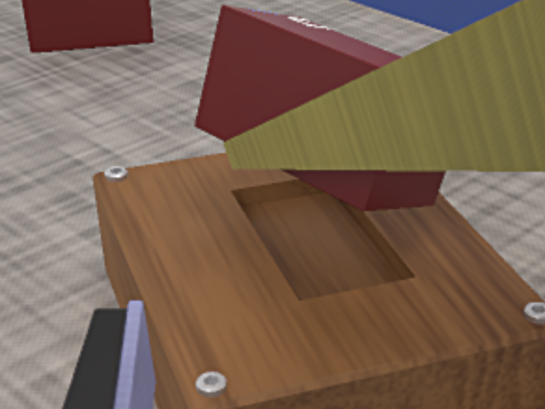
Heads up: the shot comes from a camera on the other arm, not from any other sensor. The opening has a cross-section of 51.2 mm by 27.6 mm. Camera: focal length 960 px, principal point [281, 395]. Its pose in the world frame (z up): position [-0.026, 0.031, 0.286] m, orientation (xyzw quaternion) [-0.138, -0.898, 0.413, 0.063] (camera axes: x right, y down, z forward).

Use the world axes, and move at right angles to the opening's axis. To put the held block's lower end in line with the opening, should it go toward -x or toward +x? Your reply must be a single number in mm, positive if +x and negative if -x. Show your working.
Move to the right ≈ 1.5 mm, along [-0.94, 0.33, 0.00]
Move further from the camera ≈ 1.3 mm, along [-0.33, -0.94, 0.00]
x: 1.5 × -0.94 + 1.3 × -0.33 = -1.8 mm
Final answer: -1.8
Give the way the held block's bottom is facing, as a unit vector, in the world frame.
[0.32, 0.13, -0.94]
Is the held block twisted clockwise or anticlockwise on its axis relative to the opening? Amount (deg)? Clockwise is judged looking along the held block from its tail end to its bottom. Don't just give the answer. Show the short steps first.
Across its bottom, its midline runs from [234, 127] to [400, 209]
Matched to the opening, that would run from [274, 132] to [358, 206]
So it's rolled about 27° anticlockwise
Final answer: 27° anticlockwise
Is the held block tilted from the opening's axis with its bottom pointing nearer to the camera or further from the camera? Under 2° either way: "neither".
Nearer
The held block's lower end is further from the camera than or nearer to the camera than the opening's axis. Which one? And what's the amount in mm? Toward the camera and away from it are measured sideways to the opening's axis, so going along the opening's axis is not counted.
1.3 mm nearer
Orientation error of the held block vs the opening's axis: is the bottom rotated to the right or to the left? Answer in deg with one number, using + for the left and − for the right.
15
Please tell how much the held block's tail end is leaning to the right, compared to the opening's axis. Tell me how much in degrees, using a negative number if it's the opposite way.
15
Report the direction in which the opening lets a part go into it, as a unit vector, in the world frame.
[0.00, 0.00, -1.00]
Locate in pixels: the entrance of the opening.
[317, 230]
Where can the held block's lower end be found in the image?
[312, 166]
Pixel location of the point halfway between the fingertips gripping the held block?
[297, 123]
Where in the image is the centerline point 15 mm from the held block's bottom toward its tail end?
[331, 99]
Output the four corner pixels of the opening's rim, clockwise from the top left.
[230, 190], [332, 173], [416, 277], [299, 300]
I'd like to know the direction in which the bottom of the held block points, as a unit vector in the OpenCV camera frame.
[-0.26, 0.86, 0.44]
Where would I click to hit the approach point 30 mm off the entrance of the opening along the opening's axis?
[320, 110]
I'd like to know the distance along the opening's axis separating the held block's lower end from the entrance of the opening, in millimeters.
17.4
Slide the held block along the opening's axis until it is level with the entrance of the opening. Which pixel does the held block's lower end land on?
[310, 233]
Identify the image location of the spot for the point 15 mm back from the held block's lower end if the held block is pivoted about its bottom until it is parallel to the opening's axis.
[313, 101]
